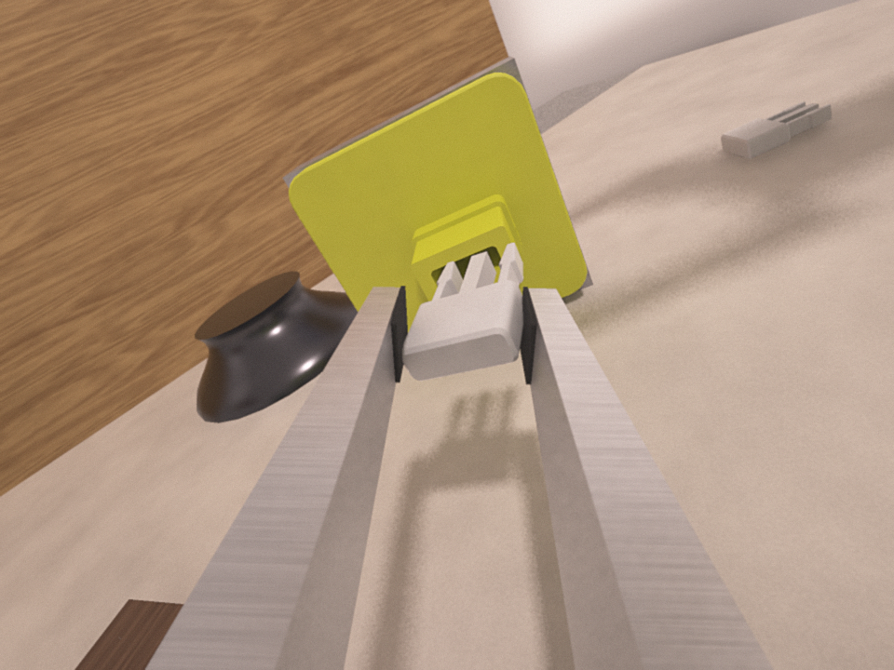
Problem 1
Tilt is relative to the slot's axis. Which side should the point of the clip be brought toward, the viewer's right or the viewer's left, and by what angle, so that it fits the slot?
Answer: The viewer's left, 10°
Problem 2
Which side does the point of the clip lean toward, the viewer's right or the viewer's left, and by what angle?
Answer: The viewer's right, 10°
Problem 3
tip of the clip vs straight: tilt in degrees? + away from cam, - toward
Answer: -7°
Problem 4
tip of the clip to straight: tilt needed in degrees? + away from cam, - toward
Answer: +7°
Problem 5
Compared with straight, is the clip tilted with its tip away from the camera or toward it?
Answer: It's tilted with its tip toward the camera.
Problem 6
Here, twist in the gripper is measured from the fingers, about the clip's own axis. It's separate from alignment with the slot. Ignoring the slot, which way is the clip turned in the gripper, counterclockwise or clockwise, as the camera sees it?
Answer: It's turned counterclockwise in the gripper.
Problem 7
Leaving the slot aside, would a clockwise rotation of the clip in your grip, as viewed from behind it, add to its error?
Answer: No
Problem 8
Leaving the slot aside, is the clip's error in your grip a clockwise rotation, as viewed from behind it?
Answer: No
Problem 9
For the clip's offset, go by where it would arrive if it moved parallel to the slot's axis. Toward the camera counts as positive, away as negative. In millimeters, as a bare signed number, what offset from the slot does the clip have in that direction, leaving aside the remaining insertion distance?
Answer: 14
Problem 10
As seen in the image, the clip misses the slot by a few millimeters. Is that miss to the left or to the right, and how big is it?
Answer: To the right, 6 mm
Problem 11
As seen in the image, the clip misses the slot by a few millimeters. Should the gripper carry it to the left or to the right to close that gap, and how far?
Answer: To the left, 6 mm
